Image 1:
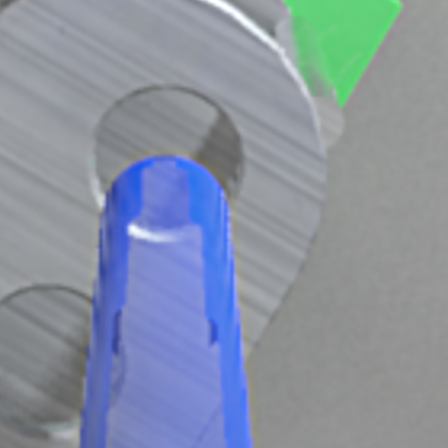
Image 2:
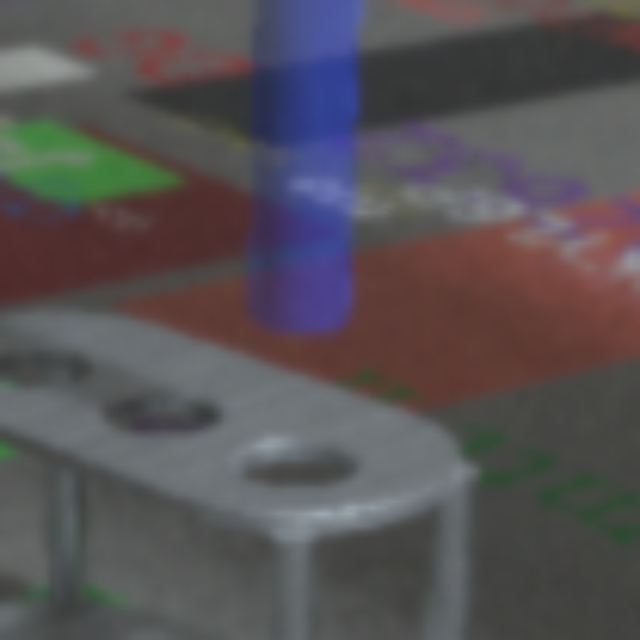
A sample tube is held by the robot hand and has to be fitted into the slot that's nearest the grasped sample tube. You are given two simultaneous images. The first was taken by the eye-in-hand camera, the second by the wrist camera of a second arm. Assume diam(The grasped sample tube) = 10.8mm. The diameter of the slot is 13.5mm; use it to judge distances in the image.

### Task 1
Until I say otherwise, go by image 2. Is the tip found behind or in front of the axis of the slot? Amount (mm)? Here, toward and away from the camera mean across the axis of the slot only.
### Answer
0.1 mm behind
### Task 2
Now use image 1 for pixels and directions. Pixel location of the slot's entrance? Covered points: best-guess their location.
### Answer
(165, 163)
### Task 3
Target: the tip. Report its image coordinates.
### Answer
(164, 215)
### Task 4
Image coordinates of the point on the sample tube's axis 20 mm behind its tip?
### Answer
(164, 292)
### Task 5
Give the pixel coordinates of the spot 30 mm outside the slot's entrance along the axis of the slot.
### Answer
(165, 265)
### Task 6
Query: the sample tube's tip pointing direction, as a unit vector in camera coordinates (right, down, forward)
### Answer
[0.04, -0.04, 1.00]
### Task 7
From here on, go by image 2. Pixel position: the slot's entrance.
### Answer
(295, 462)
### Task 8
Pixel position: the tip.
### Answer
(299, 319)
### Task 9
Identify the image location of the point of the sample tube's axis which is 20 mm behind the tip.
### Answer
(303, 134)
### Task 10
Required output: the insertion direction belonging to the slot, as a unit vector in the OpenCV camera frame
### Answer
[-0.01, 0.87, 0.50]
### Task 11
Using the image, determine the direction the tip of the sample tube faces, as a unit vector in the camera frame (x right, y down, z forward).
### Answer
[-0.01, 0.86, 0.50]
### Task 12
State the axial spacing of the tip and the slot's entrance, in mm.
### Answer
16.5
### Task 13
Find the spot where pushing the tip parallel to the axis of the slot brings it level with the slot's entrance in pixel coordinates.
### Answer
(295, 462)
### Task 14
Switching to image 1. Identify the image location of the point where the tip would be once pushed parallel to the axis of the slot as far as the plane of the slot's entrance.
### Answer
(165, 163)
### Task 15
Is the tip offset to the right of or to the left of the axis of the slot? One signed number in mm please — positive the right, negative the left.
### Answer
0.0
